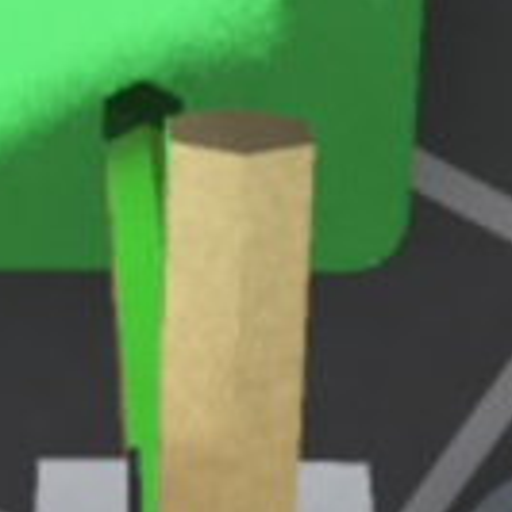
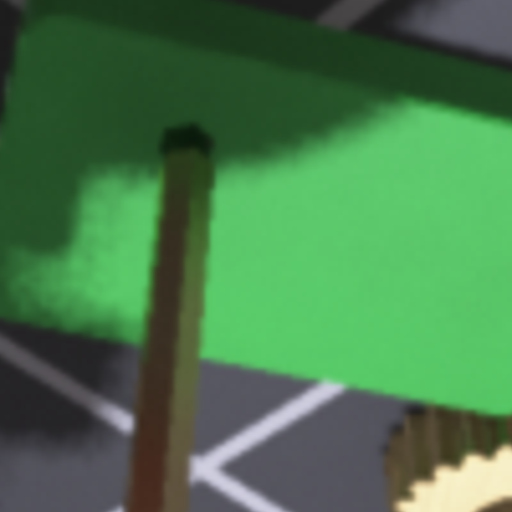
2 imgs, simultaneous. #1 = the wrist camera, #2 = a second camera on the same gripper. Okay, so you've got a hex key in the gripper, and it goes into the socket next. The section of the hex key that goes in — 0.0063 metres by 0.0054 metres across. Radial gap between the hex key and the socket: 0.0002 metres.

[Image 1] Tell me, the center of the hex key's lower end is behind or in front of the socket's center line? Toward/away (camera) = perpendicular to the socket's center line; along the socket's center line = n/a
Behind

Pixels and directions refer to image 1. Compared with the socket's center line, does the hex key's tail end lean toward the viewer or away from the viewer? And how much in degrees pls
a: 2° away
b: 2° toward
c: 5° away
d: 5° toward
d

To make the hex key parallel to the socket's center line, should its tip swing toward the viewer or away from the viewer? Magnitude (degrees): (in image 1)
5° toward

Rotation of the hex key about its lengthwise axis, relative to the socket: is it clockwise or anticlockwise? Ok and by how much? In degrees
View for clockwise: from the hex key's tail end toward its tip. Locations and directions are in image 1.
1° clockwise

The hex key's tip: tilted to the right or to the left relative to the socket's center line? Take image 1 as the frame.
Left

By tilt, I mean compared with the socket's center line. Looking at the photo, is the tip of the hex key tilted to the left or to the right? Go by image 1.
To the left.

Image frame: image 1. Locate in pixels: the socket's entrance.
(142, 119)

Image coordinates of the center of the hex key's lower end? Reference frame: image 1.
(144, 162)

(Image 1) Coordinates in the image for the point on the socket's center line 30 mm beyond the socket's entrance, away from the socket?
(145, 304)

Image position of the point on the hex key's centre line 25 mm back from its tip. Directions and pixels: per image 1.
(158, 287)

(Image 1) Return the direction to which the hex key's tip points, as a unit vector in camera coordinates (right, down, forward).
[-0.10, -0.31, 0.95]

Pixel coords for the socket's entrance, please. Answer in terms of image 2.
(186, 146)

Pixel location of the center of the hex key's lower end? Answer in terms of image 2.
(187, 166)

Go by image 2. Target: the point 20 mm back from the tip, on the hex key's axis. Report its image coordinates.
(174, 310)

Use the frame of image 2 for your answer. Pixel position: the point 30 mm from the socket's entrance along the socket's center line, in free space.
(181, 345)

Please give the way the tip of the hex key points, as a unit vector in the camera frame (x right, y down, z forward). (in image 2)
[0.06, -0.83, 0.55]

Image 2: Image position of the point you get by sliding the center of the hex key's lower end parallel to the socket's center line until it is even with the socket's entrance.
(188, 137)

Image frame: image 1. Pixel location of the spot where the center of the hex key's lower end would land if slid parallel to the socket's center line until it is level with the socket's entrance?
(144, 136)
